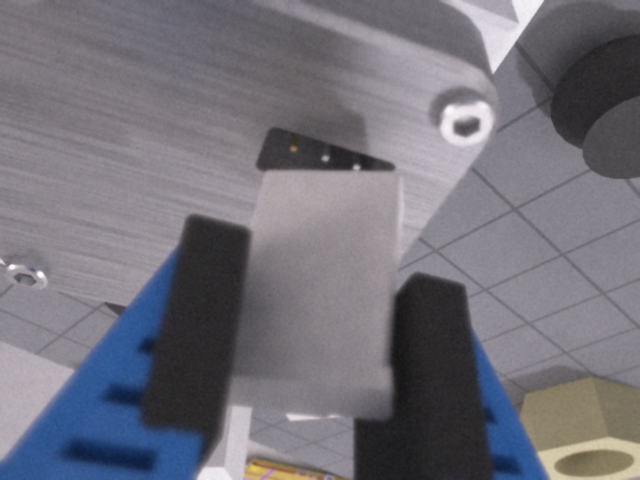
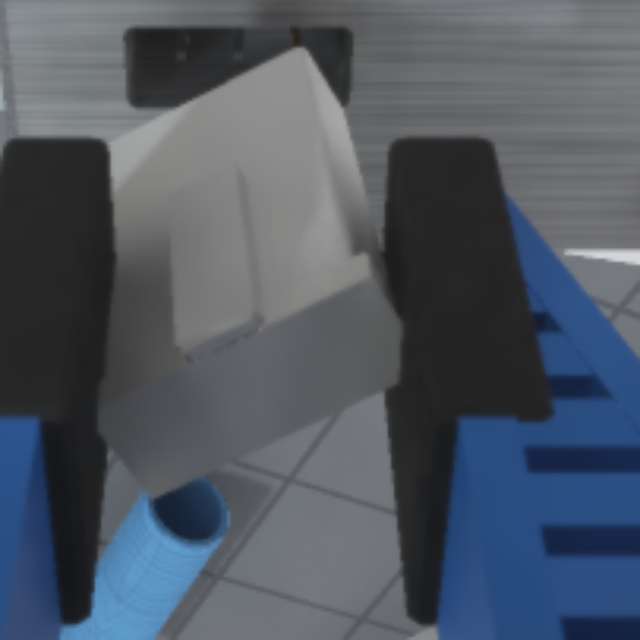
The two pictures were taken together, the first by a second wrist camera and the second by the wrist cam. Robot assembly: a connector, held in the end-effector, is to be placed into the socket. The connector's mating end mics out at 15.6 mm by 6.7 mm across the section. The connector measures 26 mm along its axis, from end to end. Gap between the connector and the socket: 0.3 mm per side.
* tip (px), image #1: (335, 189)
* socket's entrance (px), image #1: (325, 166)
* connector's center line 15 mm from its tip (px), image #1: (315, 299)
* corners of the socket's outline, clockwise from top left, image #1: (270, 125), (398, 164), (373, 203), (253, 168)
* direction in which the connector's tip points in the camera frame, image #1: [0.15, -0.80, 0.59]
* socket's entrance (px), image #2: (238, 68)
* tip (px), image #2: (225, 128)
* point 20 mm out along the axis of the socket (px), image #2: (236, 269)
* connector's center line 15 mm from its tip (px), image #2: (242, 265)
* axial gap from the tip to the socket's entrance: 5 mm
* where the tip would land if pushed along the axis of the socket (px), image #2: (226, 84)
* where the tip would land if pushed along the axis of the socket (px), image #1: (336, 160)
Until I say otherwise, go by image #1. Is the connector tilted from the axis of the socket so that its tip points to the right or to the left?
right
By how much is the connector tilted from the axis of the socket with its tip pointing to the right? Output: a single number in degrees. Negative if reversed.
+7
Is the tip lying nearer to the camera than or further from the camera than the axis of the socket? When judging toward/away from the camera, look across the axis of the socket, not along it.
nearer
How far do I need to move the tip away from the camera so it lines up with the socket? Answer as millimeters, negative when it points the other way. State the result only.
+1
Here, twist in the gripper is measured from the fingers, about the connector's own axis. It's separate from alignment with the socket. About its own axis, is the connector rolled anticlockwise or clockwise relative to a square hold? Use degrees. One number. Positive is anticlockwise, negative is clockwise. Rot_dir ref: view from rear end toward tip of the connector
+28
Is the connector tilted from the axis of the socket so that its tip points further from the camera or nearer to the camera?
nearer
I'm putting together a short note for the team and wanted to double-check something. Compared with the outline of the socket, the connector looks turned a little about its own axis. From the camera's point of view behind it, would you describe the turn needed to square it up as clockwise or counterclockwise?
Clockwise
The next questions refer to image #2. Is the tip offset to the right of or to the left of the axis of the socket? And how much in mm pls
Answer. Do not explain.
left, 1 mm
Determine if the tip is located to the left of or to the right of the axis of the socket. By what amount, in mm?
left, 1 mm
